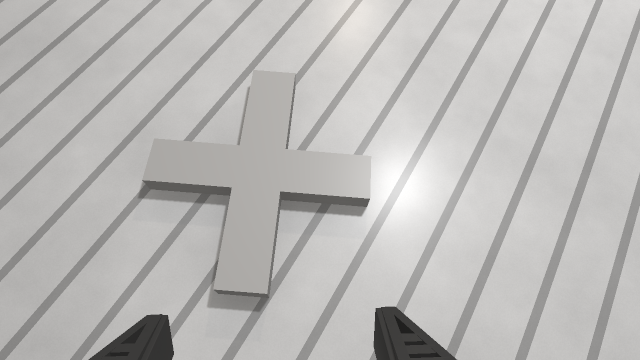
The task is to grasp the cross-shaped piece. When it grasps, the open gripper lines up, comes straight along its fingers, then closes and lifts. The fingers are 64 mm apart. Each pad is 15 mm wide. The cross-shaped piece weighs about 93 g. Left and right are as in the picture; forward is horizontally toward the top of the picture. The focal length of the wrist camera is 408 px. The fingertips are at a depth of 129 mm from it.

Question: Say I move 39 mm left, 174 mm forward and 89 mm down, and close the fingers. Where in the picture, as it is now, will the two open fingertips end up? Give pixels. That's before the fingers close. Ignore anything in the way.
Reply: [191, 75] and [285, 74]

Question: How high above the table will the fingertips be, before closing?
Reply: 12 mm

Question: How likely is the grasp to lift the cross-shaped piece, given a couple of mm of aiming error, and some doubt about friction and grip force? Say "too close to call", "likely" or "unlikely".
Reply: unlikely

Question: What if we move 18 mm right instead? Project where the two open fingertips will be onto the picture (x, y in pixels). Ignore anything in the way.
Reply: [228, 334] and [429, 327]

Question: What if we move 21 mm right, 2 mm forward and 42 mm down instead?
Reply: [254, 336] and [408, 330]

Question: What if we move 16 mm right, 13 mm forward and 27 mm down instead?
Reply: [239, 303] and [402, 298]
